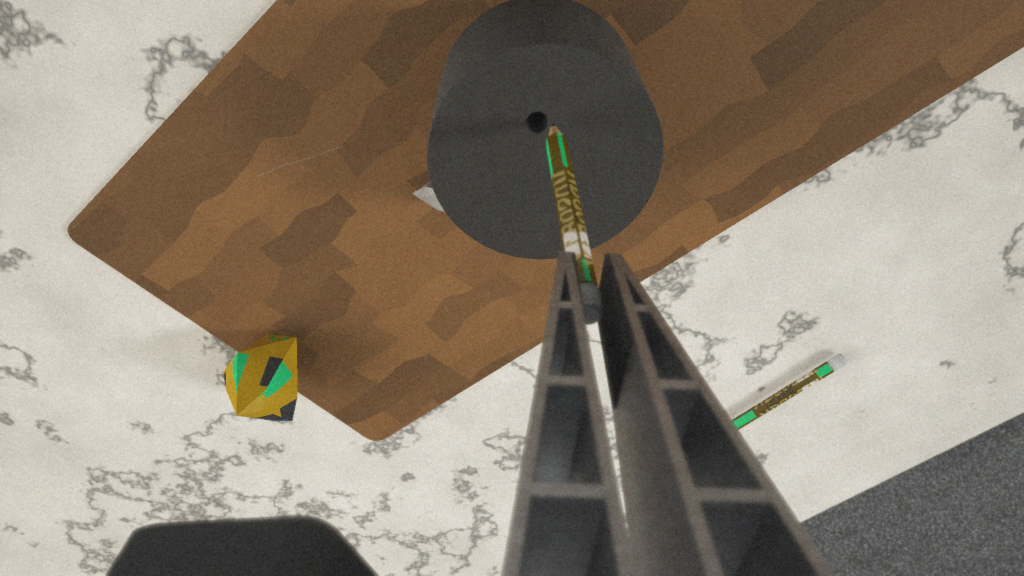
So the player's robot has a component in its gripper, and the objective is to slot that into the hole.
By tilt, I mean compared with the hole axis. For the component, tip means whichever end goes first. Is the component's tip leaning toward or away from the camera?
It's leaning toward the camera.
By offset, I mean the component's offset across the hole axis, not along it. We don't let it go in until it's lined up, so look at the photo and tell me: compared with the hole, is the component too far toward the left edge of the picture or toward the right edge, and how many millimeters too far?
Toward the right edge, 5 mm
